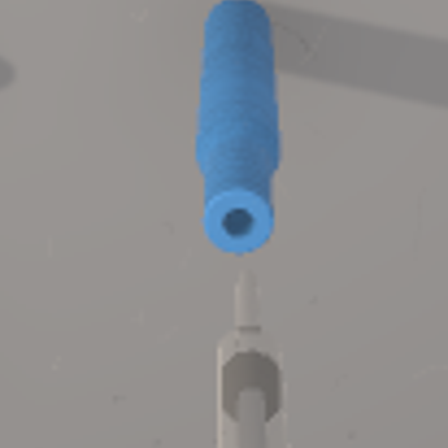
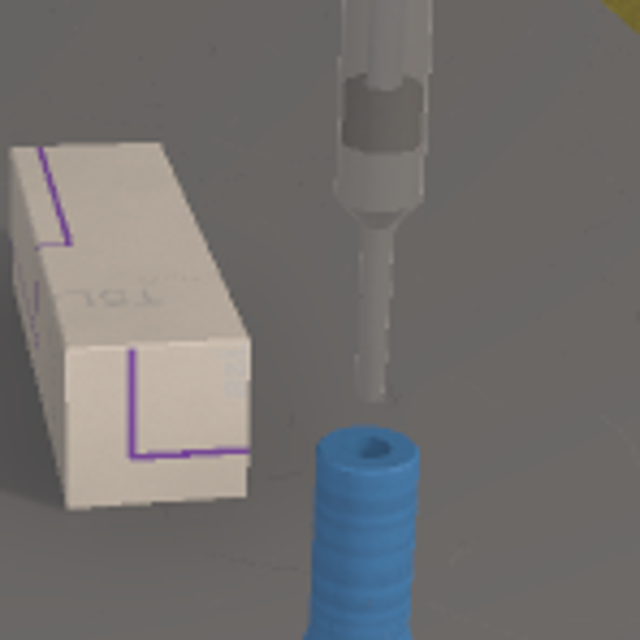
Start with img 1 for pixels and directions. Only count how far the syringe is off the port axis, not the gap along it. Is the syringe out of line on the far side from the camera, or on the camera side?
On the far side from the camera, 9 mm.

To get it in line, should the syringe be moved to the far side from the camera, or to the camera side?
To the camera side, 9 mm.

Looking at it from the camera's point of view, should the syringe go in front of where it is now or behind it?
front

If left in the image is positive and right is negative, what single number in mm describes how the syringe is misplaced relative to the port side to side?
-1 mm

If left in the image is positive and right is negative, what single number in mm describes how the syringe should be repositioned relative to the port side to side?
+1 mm

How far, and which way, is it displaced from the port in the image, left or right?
1 mm right
